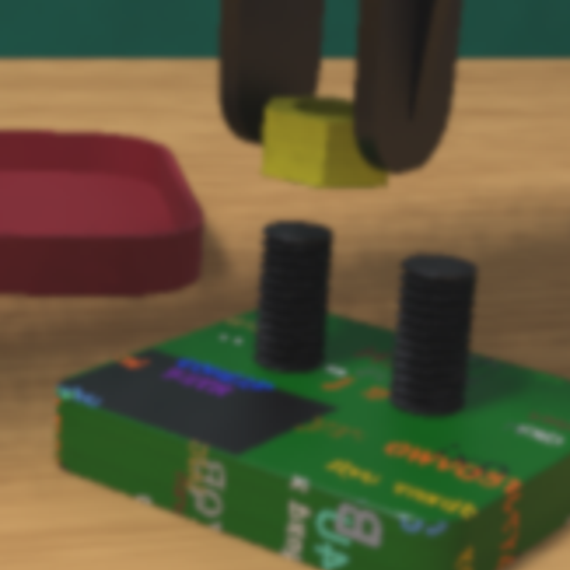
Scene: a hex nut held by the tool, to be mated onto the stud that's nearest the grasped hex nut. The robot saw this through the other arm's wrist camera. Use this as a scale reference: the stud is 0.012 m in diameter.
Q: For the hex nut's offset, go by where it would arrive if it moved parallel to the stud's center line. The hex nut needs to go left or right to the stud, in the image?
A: Left
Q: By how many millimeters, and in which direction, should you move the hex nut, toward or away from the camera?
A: 5.2 mm away from the camera
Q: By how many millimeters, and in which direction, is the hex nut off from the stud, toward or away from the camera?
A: 5.2 mm toward the camera
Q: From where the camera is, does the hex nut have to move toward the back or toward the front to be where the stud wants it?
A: back
